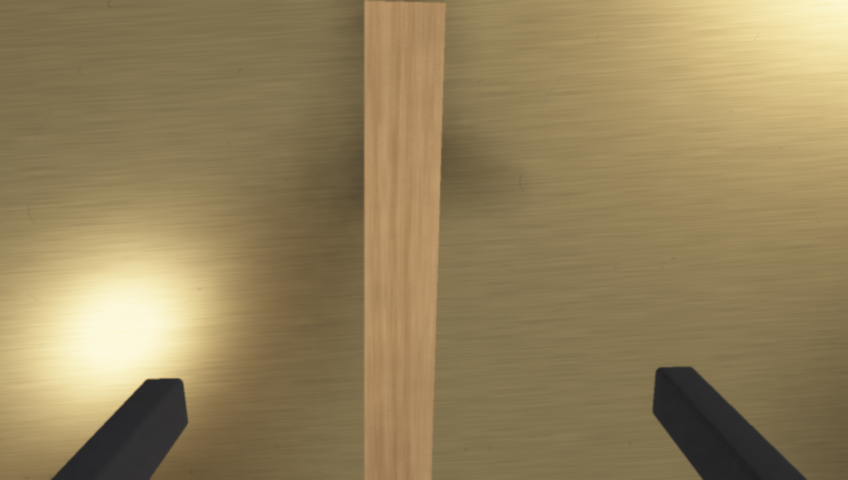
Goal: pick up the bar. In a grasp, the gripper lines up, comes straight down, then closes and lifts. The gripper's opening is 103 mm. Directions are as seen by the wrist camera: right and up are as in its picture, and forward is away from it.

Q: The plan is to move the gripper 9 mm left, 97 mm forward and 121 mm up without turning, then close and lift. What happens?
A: It's held firmly, and lifts cleanly.

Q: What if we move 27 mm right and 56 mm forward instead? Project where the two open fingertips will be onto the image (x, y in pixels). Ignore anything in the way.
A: (343, 352) and (669, 345)

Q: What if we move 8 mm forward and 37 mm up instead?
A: (201, 233) and (639, 225)

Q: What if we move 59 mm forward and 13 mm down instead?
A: (260, 392) and (582, 385)

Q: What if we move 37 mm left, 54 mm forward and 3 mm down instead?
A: (137, 363) and (468, 356)

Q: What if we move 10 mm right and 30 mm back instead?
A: (177, 447) and (776, 433)

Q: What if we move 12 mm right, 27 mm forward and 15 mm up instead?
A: (274, 316) and (658, 307)
